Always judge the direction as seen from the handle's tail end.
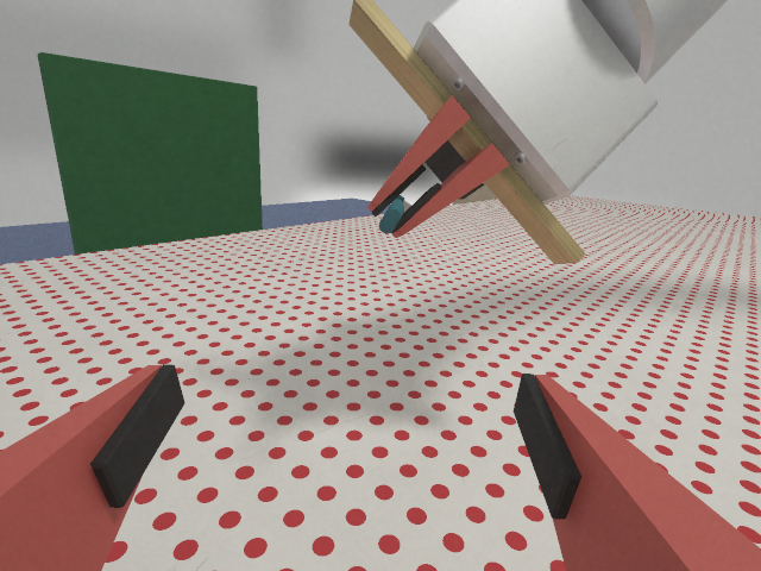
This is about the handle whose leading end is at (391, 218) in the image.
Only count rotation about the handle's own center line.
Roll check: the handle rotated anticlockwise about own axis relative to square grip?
no
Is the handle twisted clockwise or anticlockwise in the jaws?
clockwise
